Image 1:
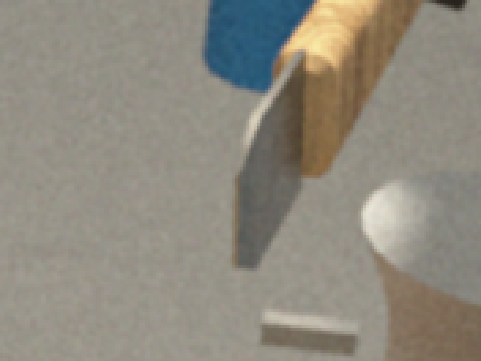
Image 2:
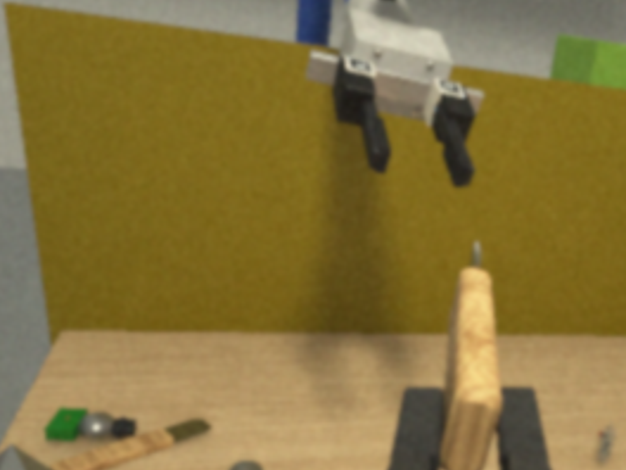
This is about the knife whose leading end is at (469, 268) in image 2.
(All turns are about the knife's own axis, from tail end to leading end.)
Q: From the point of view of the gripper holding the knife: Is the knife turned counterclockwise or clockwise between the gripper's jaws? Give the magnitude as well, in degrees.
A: Clockwise, 13°
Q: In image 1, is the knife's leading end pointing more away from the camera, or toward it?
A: Toward
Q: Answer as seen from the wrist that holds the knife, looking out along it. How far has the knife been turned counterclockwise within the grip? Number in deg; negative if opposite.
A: -13
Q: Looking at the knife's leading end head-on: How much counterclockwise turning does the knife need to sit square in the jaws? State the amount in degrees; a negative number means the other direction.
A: -13
